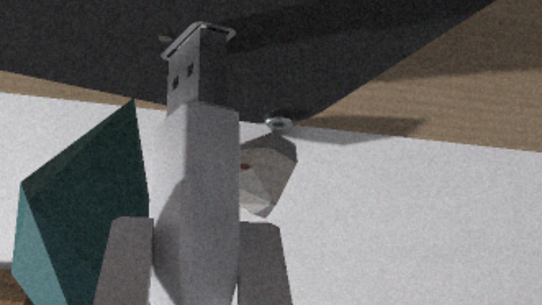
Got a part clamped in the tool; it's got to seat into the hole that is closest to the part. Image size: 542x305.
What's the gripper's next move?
It's lined up and straight, so guide it straight in.
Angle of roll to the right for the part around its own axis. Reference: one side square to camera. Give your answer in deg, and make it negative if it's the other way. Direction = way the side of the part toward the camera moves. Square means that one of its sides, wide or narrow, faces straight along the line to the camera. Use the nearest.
+24
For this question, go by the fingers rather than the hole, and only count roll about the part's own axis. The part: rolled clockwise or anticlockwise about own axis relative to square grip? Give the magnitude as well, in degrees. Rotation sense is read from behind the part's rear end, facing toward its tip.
Clockwise, 24°
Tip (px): [197, 45]
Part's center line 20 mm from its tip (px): [194, 174]
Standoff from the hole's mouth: 0.2 mm
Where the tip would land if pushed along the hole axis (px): [197, 44]
